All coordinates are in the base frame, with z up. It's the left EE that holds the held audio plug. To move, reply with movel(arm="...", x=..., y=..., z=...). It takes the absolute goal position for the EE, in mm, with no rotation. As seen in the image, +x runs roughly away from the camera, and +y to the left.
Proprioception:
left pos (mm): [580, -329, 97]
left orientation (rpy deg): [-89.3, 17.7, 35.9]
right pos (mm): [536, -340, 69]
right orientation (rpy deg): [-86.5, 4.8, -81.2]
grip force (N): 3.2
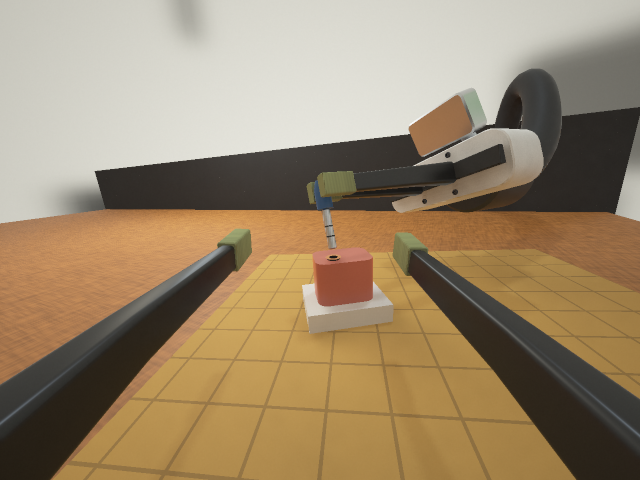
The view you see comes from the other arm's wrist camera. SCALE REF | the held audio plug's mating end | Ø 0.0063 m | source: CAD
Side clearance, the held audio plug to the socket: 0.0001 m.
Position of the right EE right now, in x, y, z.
[536, -340, 69]
